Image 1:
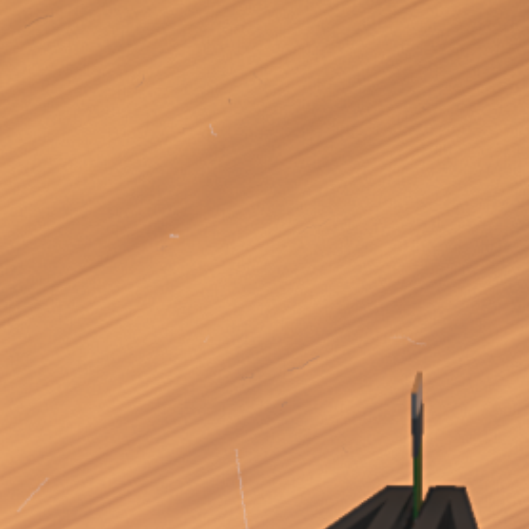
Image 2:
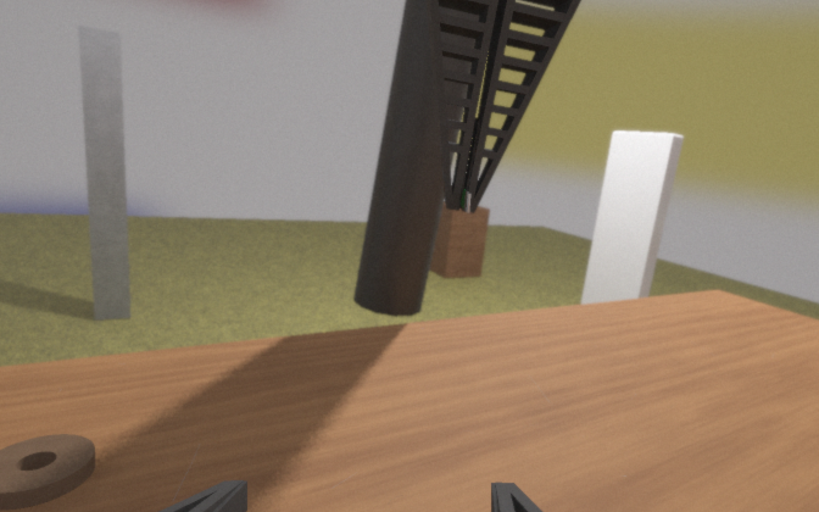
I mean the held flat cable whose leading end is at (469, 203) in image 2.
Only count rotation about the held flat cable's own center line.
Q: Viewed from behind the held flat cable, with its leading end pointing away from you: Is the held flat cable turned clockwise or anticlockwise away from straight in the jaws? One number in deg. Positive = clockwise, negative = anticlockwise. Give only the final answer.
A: 5.6
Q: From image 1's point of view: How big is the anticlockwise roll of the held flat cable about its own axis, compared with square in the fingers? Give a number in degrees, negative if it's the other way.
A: 5.6
